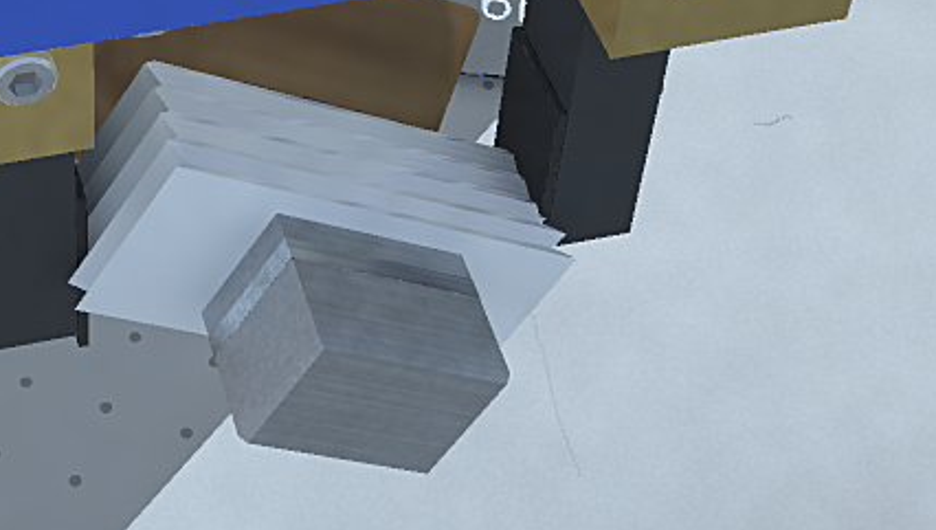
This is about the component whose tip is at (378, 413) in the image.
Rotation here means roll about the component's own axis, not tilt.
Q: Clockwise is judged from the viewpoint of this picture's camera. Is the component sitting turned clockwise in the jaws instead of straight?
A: yes
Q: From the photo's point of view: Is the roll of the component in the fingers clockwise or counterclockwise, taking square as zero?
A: clockwise
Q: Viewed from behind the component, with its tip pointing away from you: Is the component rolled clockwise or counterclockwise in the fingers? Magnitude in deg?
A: counterclockwise, 29°
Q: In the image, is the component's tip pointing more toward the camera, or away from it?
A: toward
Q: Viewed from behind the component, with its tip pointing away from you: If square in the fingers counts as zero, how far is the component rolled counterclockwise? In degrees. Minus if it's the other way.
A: 29
